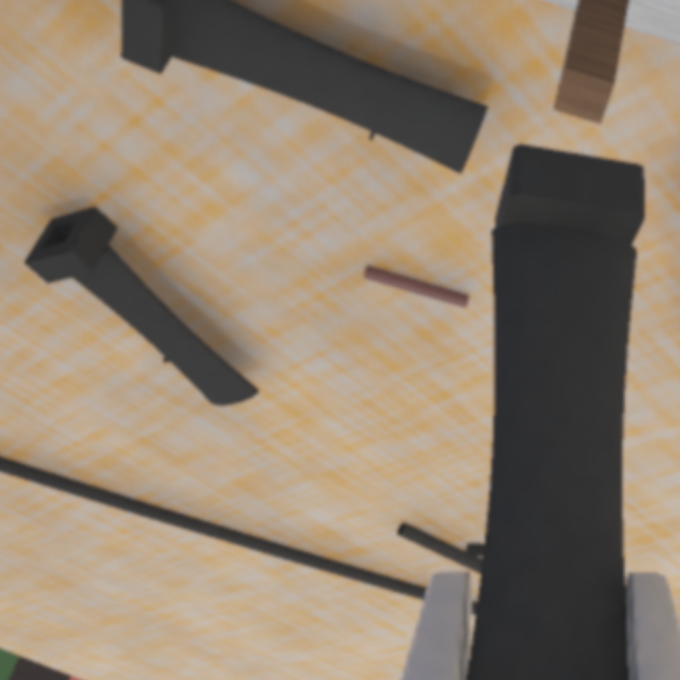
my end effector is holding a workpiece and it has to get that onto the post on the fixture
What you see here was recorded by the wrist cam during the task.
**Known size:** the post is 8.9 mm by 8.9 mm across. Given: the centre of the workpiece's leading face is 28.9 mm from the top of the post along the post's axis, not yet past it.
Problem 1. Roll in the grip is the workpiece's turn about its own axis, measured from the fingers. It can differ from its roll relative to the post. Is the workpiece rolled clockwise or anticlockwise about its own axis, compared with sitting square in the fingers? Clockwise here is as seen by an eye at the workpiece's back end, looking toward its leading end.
clockwise
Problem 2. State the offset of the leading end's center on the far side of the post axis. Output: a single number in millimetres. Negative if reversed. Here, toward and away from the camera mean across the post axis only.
-4
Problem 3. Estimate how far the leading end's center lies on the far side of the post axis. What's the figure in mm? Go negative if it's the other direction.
-4
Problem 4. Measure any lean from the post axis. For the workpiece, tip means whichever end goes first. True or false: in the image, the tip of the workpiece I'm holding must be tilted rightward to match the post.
True
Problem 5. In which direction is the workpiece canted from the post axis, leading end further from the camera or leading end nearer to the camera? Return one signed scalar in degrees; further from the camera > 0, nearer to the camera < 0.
-11
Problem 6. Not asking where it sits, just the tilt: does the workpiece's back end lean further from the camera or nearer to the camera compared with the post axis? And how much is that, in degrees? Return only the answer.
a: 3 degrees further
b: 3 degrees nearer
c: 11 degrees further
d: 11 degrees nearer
c
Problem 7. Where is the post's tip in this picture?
(583, 97)
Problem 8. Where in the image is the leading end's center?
(567, 193)
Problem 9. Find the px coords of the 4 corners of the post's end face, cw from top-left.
(564, 68), (615, 83), (600, 124), (552, 109)
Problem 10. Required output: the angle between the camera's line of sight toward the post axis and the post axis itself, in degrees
37 degrees
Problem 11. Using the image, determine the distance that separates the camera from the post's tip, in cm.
17.9 cm
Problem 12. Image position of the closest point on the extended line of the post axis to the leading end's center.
(560, 210)
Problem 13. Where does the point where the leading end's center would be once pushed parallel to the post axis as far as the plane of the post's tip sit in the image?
(589, 79)
